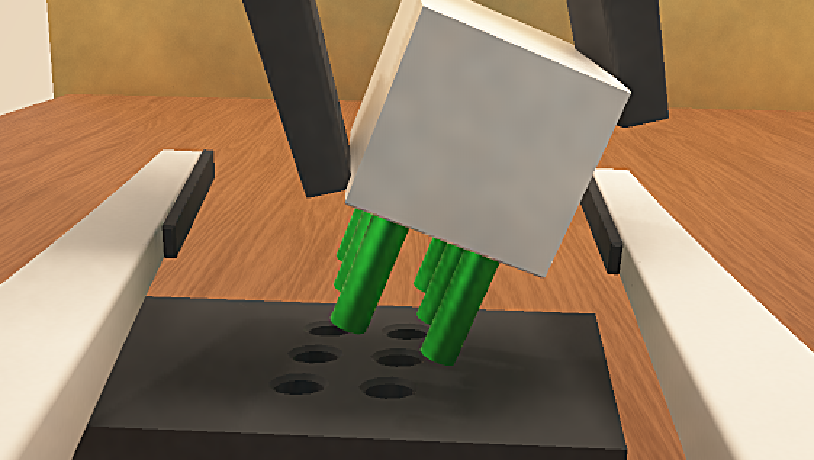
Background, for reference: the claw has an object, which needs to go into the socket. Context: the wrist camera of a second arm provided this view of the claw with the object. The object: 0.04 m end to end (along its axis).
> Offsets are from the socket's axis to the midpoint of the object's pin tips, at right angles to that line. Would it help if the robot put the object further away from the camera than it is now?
Yes
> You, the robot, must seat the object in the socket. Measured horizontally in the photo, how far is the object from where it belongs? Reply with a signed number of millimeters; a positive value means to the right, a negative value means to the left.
+4.8 mm
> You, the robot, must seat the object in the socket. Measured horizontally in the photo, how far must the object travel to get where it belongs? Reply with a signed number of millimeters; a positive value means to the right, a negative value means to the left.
-4.8 mm
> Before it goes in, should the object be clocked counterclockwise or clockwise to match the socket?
clockwise
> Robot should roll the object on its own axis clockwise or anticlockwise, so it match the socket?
clockwise
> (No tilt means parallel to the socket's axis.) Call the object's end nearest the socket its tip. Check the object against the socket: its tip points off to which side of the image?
Left
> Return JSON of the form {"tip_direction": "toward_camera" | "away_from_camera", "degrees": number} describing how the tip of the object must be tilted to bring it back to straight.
{"tip_direction": "toward_camera", "degrees": 4.5}
